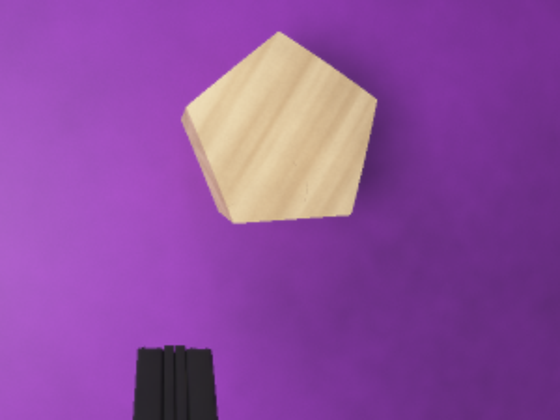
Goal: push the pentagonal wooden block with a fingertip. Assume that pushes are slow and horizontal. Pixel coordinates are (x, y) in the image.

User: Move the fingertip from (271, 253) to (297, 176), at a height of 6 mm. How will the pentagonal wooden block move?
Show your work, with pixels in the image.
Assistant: In the image, it goes mostly up.
The center of mass is at (274, 137). Projected to the push's height, it's at (265, 139).
The push's line passes right of the center of mass.
Pushing up, right of the center of mass, turns it counterclockwise.
Answer: It slides, and turns counterclockwise by about 10° (seen from above).
